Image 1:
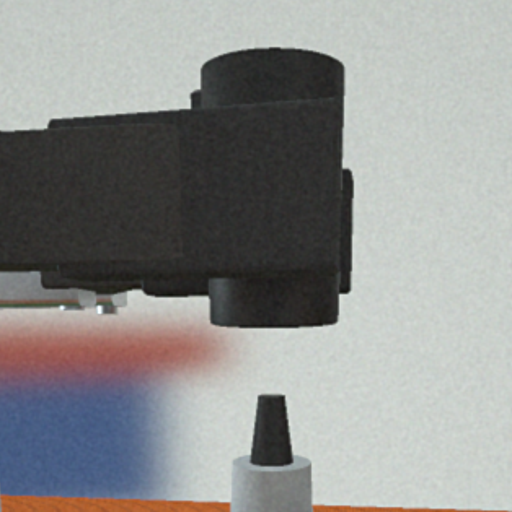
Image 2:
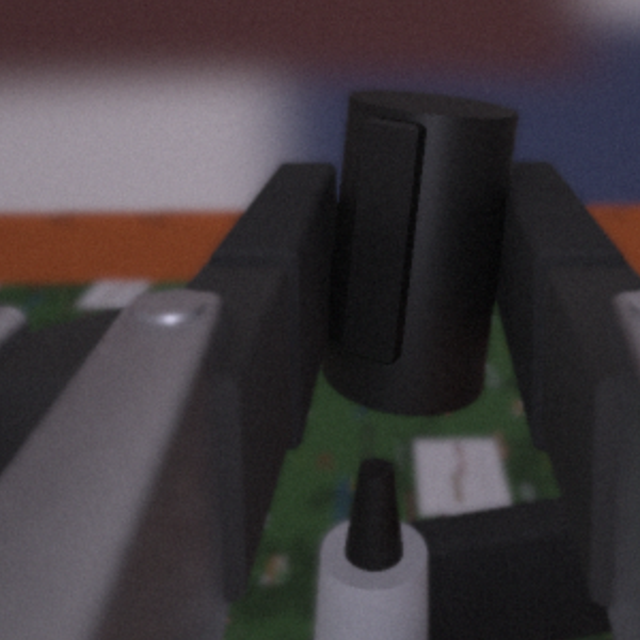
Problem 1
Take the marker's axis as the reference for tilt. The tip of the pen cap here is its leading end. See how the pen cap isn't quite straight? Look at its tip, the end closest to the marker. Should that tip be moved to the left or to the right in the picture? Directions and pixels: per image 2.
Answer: Right
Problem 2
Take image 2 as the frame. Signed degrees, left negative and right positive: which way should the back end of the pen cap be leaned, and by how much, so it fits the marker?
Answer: -4°
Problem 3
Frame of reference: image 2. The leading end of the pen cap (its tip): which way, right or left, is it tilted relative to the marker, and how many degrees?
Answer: Left, 4°
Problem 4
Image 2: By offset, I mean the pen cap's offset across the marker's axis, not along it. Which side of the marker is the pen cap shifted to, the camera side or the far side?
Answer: The far side, 0.9 mm.
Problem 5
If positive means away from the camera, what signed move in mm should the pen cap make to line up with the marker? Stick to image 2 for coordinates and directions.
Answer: -0.9 mm
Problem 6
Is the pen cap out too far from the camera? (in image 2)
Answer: Yes
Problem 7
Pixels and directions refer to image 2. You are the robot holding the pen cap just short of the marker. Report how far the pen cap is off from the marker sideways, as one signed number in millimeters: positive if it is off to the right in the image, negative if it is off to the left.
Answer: +2.7 mm
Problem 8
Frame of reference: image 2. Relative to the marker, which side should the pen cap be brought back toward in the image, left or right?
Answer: Left
